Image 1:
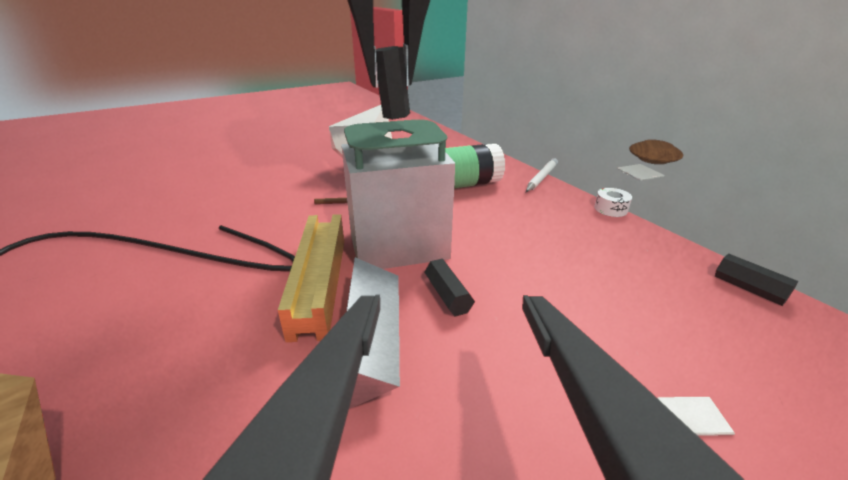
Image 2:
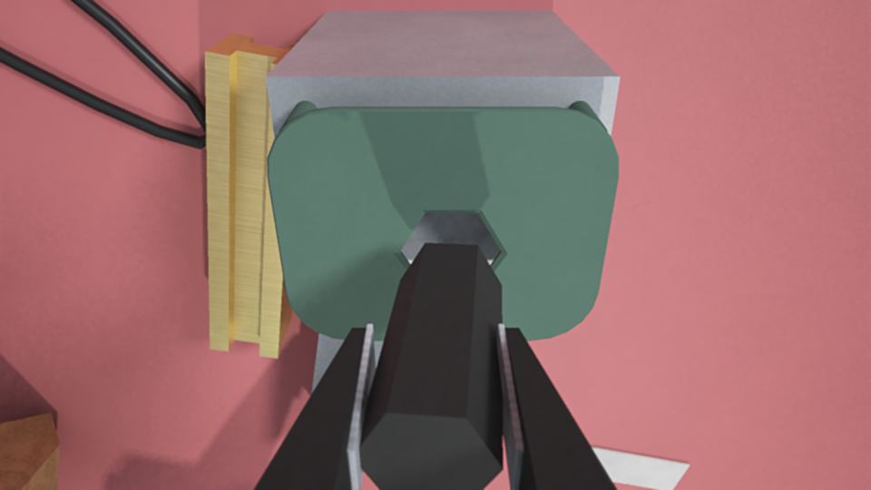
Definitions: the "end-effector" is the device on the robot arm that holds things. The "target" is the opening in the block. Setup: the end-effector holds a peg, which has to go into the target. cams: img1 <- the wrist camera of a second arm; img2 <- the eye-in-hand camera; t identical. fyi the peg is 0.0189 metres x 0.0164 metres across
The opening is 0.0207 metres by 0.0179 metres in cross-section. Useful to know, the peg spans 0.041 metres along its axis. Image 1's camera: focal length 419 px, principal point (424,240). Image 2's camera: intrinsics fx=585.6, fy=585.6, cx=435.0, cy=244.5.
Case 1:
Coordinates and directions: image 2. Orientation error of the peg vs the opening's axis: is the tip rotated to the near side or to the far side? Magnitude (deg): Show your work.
Tip at (450,282)
30 mm back along its center line: (435,398)
If it were straight, that would be at (455,403)
The difference has a component of 4.3 px to the near side
At about 5.16 px/mm, that's 4.3 / 5.16 = 0.8 mm
Its rear end leans asin(0.8 / 30) = 2° that way, so its tip points to the far side
=> far side, 2°
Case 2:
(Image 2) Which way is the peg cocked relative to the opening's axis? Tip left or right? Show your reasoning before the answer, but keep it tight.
Tip at (450,282)
30 mm back along its center line: (435,398)
If it were straight, that would be at (455,403)
The difference has a component of 20.0 px left
At about 7.12 px/mm, that's 20.0 / 7.12 = 2.8 mm
Its rear end leans asin(2.8 / 30) = 5° that way, so its tip points right
=> right
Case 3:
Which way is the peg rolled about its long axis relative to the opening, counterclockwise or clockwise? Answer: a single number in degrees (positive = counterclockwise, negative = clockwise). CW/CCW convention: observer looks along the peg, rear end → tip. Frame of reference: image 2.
0
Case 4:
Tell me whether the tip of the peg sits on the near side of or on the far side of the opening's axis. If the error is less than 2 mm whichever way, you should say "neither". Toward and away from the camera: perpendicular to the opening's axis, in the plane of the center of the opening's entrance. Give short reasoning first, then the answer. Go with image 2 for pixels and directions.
Image 2: tip at (450,282), opening at (451,253)
Image 1: tip at (396,115), opening at (397,133)
Let g be the gap along the axis, d the offset away from image 2's camera, and s the offset to the right in image 2
s ≈ -0.3 mm
In image 2 it looks 5.3 mm out along the axis: 0.52 g + 0.85 d = 5.3
In image 1 it looks 11.5 mm out along the axis: 0.95 g - 0.29 d + 0.07 s = 11.5
Solving: g = 11.8 mm, d = -1.0 mm
=> neither
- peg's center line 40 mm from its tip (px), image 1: (388,50)
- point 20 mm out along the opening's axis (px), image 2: (453,314)
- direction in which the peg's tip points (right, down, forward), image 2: [0.10, -0.49, 0.87]
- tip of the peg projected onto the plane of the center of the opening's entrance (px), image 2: (449,249)
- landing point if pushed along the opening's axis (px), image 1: (397,133)
